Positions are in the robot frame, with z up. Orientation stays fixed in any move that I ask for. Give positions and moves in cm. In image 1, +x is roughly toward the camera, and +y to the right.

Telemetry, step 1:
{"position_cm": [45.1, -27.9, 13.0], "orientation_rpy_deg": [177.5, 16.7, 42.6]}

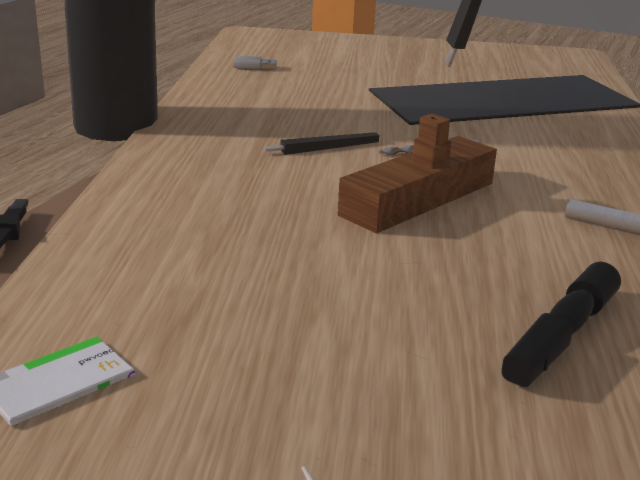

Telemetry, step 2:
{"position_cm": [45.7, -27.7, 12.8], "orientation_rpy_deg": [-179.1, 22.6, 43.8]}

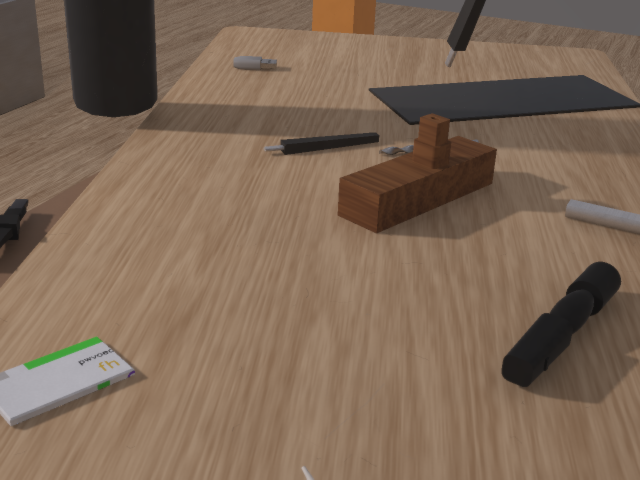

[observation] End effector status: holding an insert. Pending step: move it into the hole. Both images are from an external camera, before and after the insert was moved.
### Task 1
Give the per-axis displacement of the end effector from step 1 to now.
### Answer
[0.6, 0.2, -0.2]
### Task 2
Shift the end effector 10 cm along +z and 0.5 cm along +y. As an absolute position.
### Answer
[45.7, -27.2, 22.8]
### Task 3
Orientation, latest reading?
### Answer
[-179.1, 22.6, 43.8]
